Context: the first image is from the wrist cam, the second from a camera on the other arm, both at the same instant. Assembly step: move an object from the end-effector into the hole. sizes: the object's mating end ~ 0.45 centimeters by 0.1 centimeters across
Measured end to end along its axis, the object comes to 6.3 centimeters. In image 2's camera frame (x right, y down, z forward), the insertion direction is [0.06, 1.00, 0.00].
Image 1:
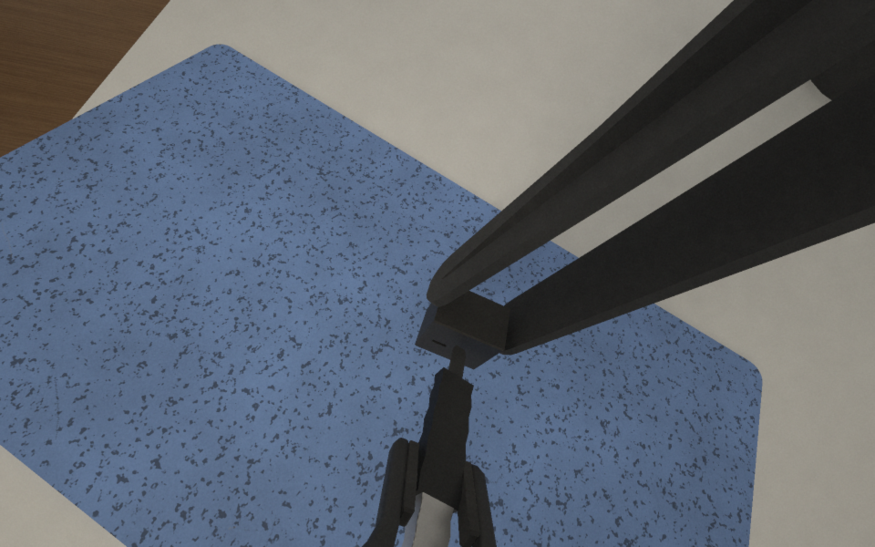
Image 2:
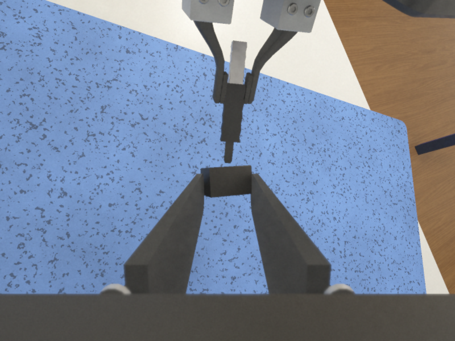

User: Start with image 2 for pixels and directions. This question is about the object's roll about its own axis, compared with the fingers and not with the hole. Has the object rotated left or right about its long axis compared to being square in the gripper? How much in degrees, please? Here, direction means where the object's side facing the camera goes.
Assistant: Unclear from this view: somewhere between 33° left and 5° left. A closer look or another angle would help.

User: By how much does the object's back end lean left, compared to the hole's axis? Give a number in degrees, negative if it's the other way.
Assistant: -9

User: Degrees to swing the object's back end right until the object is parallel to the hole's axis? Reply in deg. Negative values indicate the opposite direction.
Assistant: -9
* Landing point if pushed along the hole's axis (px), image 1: (461, 342)

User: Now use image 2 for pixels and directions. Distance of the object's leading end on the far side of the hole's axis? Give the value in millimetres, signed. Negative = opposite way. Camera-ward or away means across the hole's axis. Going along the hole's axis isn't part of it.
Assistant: -8.0
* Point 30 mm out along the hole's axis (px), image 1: (411, 439)
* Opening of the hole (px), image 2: (233, 166)
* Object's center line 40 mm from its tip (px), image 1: (435, 487)

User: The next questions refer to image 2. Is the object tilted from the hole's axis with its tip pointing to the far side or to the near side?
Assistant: Far side

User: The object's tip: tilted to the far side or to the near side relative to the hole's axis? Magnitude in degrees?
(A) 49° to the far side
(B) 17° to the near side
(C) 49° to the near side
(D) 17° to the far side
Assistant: D
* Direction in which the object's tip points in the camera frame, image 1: [0.19, -0.52, 0.83]
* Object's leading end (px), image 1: (459, 348)

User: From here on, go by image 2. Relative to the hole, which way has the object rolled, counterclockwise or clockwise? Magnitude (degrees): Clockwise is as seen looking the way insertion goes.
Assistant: Hard to tell from this view: probably between 18° clockwise and 9° counterclockwise. I'd look again from closer, or from another side.
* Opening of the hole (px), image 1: (439, 343)

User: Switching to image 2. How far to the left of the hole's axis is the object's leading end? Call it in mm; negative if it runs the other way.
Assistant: 3.0

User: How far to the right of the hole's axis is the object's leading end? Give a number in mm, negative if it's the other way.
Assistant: -3.0
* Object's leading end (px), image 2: (227, 163)
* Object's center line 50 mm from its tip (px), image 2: (236, 69)
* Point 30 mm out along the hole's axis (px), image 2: (229, 115)

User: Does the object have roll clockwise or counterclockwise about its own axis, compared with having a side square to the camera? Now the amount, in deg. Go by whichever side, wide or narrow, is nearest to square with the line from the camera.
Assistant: Unclear from this view: somewhere between 3° clockwise and 55° counterclockwise. A closer look or another angle would help.
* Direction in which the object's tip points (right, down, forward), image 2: [-0.09, 0.95, 0.29]
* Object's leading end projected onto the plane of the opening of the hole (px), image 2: (227, 166)
